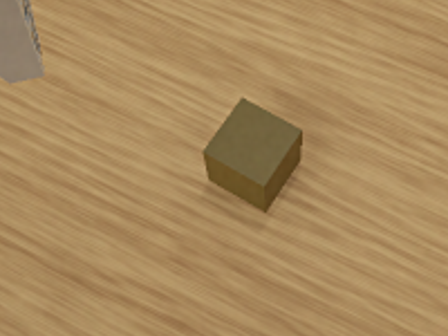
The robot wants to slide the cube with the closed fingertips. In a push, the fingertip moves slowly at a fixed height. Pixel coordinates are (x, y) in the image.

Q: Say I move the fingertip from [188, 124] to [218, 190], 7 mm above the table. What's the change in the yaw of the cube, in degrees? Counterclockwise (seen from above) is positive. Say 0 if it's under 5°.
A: 41
